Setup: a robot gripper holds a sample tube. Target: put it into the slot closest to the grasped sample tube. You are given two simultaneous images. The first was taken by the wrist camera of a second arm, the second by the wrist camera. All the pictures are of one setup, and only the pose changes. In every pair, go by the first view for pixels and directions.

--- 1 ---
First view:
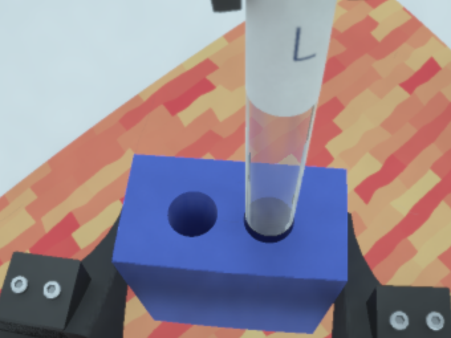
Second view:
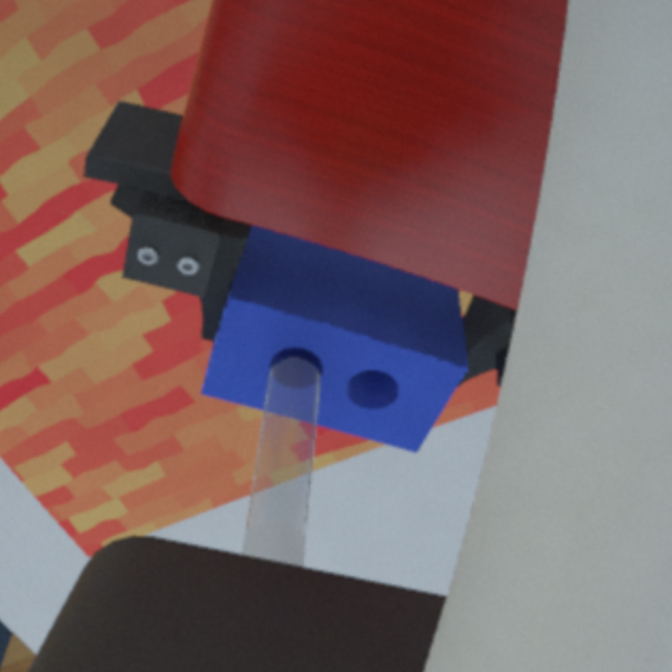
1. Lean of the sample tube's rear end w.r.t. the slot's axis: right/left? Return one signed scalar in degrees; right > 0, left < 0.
0

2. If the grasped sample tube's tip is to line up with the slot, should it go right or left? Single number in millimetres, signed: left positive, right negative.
0.0

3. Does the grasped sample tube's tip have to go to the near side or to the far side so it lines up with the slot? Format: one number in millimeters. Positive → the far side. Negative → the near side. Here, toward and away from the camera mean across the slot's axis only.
0.0
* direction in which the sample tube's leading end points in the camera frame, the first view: [0.03, 0.49, 0.87]

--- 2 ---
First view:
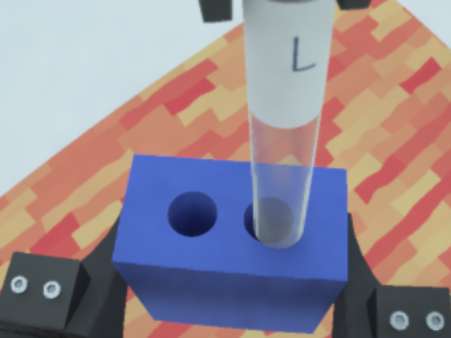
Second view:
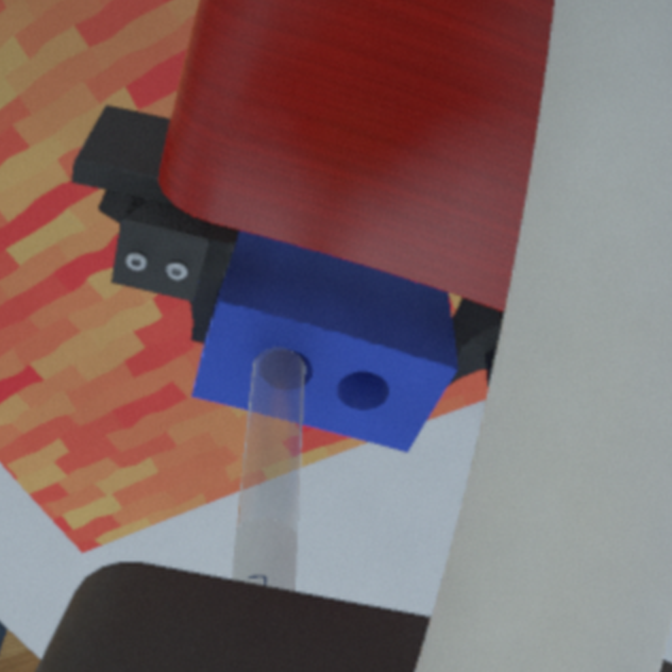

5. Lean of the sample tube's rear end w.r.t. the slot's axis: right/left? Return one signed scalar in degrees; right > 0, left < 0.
-2

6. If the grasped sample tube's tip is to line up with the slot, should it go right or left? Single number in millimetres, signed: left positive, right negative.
2.5

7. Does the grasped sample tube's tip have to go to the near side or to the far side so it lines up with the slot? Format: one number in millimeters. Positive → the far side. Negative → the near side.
2.9
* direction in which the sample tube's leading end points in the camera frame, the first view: [0.06, 0.52, 0.85]

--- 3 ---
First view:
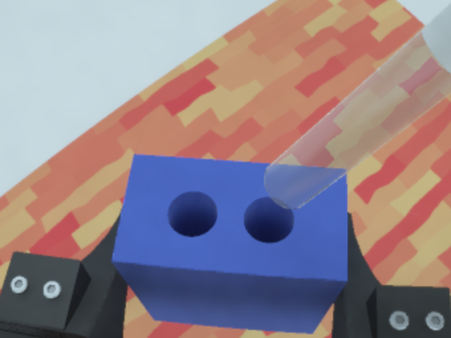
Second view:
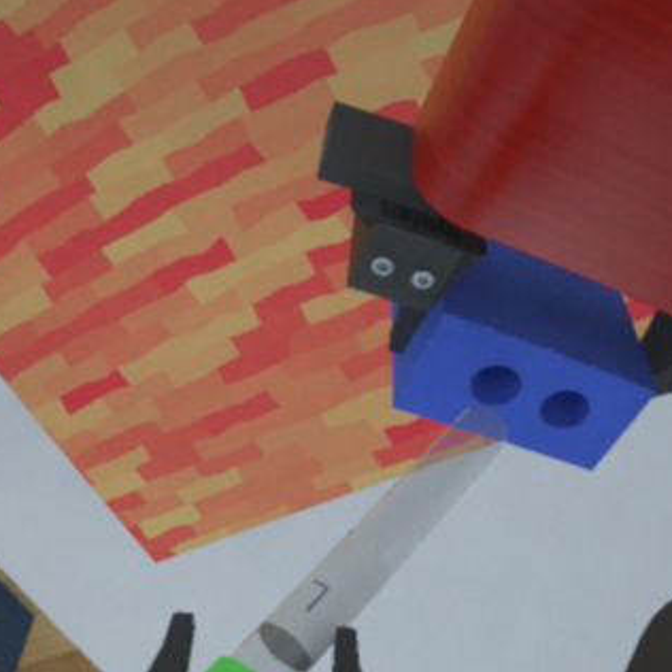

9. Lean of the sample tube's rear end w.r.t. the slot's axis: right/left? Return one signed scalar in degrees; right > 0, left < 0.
31

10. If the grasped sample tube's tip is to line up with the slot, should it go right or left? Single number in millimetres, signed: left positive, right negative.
2.2

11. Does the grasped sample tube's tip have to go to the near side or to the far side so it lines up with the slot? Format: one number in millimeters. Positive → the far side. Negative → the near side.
-2.4
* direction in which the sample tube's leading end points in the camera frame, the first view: [-0.52, 0.50, 0.70]

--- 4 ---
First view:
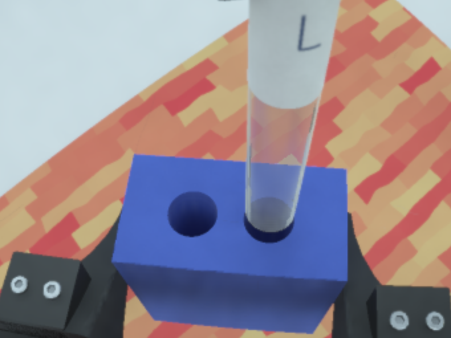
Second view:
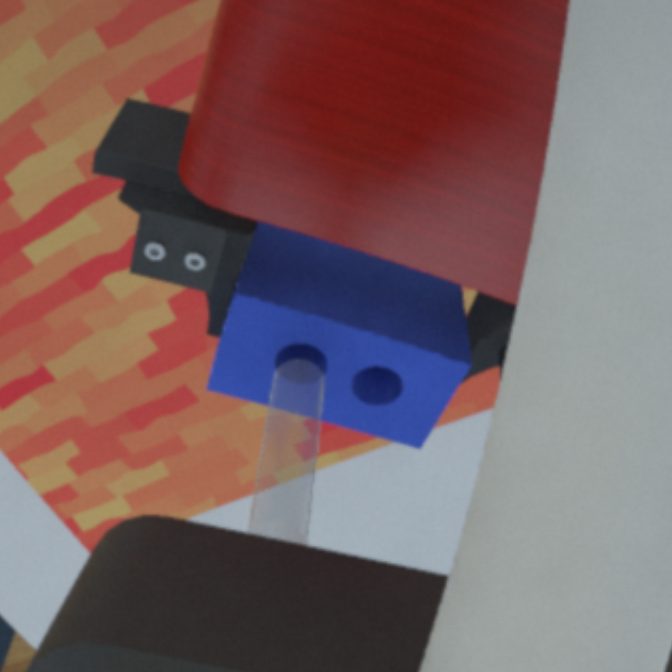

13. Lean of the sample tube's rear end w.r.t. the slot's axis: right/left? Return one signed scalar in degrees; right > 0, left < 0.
0

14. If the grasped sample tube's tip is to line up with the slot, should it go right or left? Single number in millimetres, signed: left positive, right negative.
0.0

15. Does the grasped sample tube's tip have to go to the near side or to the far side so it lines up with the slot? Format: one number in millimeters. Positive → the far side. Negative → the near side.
0.0
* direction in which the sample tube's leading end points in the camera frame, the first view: [0.02, 0.49, 0.87]
